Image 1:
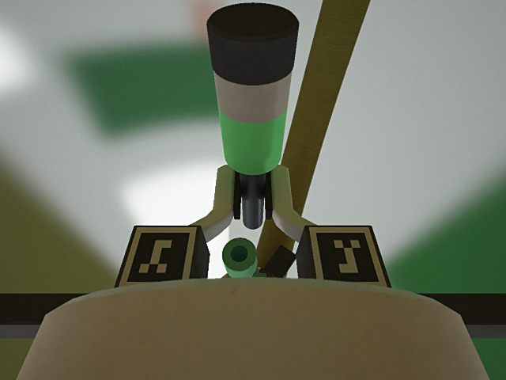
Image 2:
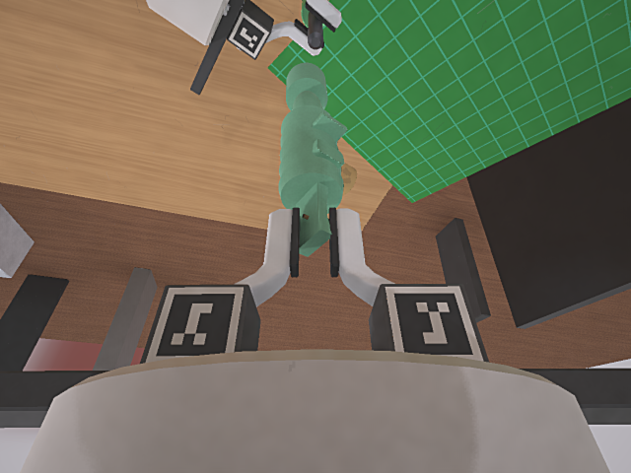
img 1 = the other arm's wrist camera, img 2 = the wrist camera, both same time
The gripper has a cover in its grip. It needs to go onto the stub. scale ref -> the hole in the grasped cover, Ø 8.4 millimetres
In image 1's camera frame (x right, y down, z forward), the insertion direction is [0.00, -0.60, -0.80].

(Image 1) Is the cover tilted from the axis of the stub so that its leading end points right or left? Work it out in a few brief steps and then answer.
Leading end at (239, 253)
30 mm back along its center line: (242, 273)
If it were straight, that would be at (241, 274)
The difference has a component of 1.6 px right
At about 1.73 px/mm, that's 1.6 / 1.73 = 0.9 mm
Its back end leans asin(0.9 / 30) = 2° that way, so its leading end points left
So: left
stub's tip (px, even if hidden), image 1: (252, 222)
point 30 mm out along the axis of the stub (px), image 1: (252, 253)
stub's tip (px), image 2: (315, 42)
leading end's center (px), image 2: (306, 83)
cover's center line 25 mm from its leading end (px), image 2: (307, 114)
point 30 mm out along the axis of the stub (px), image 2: (315, 71)
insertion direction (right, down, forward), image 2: [0.00, -0.79, 0.62]
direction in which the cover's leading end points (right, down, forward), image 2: [-0.04, -0.78, 0.62]
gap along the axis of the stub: 29.5 mm
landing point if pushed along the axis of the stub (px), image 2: (306, 53)
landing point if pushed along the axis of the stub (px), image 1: (235, 223)

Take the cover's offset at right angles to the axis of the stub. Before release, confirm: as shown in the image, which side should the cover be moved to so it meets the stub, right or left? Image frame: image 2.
Right

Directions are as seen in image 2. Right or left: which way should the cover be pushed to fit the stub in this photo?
It should be pushed to the right.
